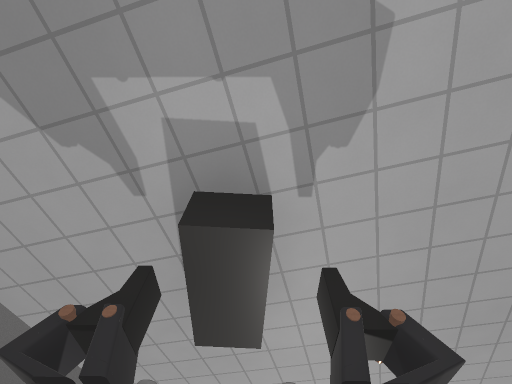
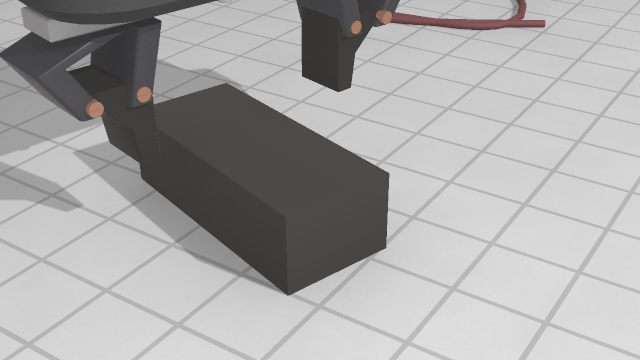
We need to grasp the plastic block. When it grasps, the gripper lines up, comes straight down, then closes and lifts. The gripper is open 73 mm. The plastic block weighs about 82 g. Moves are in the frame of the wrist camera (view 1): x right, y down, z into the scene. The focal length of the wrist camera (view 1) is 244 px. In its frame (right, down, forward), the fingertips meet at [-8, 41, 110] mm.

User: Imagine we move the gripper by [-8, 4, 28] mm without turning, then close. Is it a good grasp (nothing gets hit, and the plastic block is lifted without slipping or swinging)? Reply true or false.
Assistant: true

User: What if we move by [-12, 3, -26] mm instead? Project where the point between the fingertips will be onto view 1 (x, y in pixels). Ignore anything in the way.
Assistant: [196, 320]

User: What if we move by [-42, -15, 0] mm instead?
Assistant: [143, 248]
